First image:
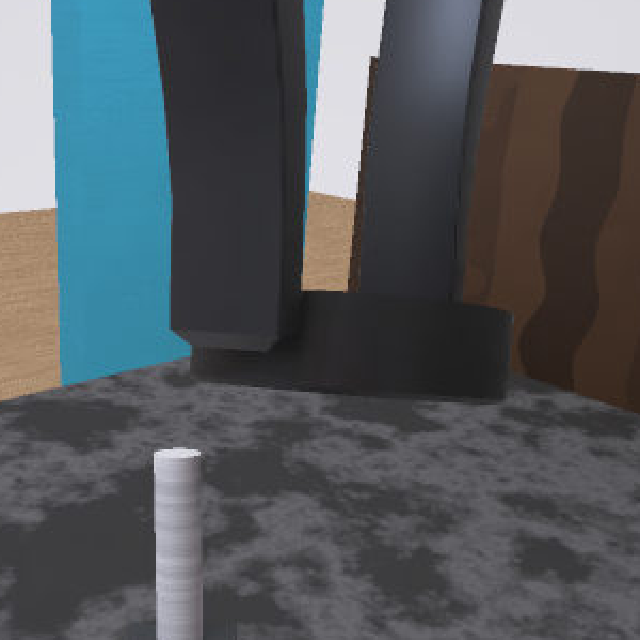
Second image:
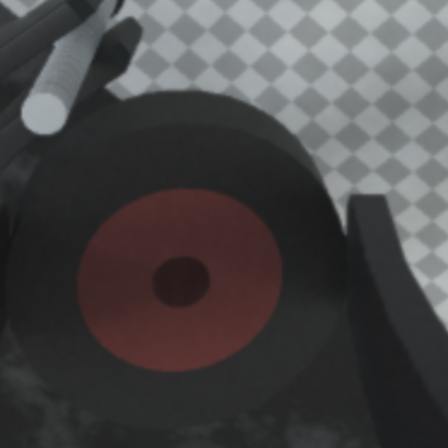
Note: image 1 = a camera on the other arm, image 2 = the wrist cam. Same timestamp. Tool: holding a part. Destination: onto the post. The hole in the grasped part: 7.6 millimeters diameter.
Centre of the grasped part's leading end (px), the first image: x=343, y=391
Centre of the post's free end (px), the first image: x=177, y=453
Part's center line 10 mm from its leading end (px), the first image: x=349, y=321
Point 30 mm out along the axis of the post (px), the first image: x=174, y=231
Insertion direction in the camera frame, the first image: [0.01, 0.99, 0.15]
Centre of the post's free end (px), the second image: x=44, y=113
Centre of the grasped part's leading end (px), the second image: x=175, y=234
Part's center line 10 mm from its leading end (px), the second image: x=179, y=272
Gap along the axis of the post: 7.6 mm
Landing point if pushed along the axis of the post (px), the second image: x=178, y=208
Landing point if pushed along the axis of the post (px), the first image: x=343, y=443
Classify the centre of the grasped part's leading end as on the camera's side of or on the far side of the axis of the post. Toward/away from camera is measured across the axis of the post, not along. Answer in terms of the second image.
Far side
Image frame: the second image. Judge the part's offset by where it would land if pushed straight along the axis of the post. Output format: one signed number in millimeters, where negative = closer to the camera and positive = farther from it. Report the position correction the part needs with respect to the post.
-9.1
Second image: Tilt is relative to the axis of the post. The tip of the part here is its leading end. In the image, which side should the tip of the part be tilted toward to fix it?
Right
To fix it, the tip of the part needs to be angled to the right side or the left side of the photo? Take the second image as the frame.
It needs to be angled to the right side.
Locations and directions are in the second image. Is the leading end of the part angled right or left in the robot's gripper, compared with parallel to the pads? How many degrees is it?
Left, 6°
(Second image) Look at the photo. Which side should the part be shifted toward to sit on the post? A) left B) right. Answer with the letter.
A
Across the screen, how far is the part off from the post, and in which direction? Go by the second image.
22.8 mm to the right
